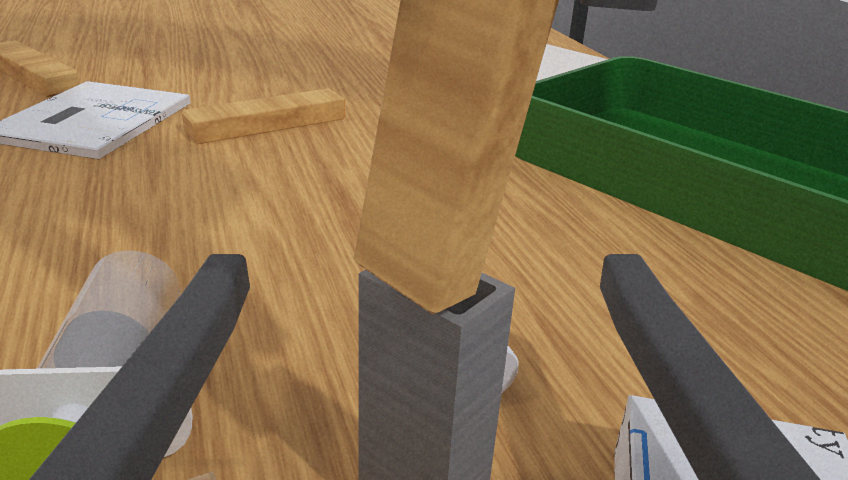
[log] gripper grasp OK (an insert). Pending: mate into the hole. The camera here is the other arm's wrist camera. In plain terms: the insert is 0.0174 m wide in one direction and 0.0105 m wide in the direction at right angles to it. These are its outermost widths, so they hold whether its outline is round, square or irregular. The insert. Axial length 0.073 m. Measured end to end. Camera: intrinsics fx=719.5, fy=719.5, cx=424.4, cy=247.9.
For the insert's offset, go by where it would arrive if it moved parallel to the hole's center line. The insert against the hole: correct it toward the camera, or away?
away
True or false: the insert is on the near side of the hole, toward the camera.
True
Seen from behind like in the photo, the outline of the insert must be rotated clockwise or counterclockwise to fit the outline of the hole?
counterclockwise
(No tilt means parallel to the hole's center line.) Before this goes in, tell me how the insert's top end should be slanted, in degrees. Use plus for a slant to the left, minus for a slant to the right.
+9.0°
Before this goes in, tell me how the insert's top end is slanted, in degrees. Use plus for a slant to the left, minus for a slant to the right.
-9.0°
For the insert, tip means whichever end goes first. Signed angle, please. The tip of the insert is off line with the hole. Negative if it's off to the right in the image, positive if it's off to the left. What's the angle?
9.0°
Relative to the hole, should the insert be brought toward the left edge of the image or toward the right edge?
It should be brought toward the right edge.
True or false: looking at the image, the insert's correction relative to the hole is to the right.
True
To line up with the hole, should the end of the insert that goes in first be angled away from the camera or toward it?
away
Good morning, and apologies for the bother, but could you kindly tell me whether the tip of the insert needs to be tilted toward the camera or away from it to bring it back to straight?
Away
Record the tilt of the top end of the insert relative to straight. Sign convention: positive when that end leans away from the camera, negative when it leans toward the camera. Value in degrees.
1.9°
